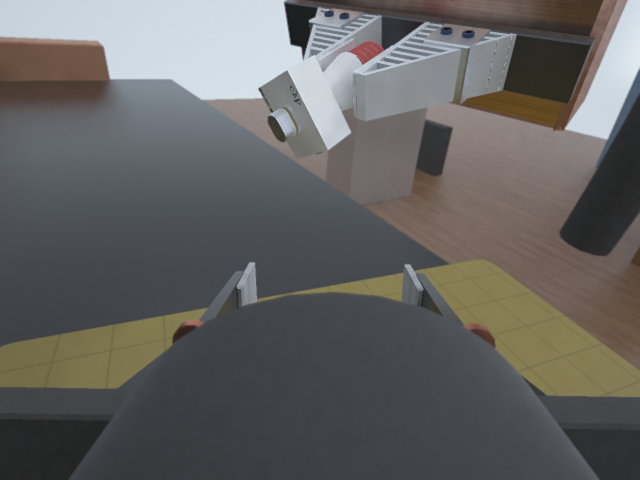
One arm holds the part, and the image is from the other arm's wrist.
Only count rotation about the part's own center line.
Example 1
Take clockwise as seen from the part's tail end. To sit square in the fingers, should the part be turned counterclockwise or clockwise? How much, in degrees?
Counterclockwise, 30°

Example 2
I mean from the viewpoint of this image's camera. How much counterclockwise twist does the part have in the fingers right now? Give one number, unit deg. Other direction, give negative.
30

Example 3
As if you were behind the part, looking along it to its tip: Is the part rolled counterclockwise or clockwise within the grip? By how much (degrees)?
Clockwise, 30°

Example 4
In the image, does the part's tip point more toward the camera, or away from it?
Toward
